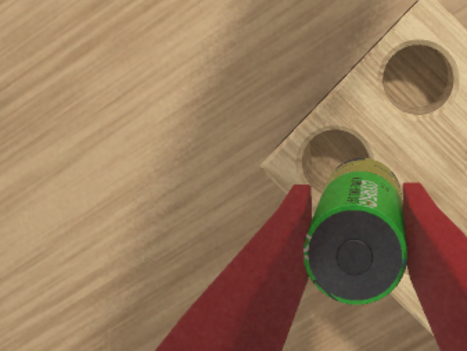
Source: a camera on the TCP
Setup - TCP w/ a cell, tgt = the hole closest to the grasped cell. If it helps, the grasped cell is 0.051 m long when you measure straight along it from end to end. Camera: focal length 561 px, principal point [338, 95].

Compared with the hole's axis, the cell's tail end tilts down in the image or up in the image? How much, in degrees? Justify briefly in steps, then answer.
Tip at [362, 195]
50 mm back along its center line: [354, 255]
If it were straight, that would be at [351, 252]
The difference has a component of 3.4 px down in the image
At about 3.9 px/mm, that's 3.4 / 3.9 = 0.9 mm
Its tail end leans asin(0.9 / 50) = 1° that way, so its tip points up in the image
Final answer: down, 1°
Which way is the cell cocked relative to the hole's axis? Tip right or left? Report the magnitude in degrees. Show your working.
Tip at [362, 195]
50 mm back along its center line: [354, 255]
If it were straight, that would be at [351, 252]
The difference has a component of 3.4 px right
At about 4.03 px/mm, that's 3.4 / 4.03 = 0.8 mm
Its tail end leans asin(0.8 / 50) = 1° that way, so its tip points left
Final answer: left, 1°
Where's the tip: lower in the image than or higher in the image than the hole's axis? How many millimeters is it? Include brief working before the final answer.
Tip at [362, 195], hole at [335, 164]
Gap along the axis ≈ 32.6 mm
Pushed straight in, it lands at [367, 172]
Its miss has a component of 6.8 px down in the image
Scale that way ≈ 2.49 px/mm
Offset = 6.8 / 2.49 = 2.7 mm
Final answer: lower, 2.7 mm
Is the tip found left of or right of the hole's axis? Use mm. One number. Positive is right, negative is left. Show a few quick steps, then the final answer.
Tip at [362, 195], hole at [335, 164]
Gap along the axis ≈ 32.6 mm
Pushed straight in, it lands at [367, 172]
Its miss has a component of 32.4 px right
Scale that way ≈ 2.53 px/mm
Offset = 32.4 / 2.53 = 12.8 mm
Final answer: 12.8
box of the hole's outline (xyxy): [301, 130, 369, 198]
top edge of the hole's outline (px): [335, 130]
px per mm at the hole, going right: 2.5
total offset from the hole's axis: 13.1 mm
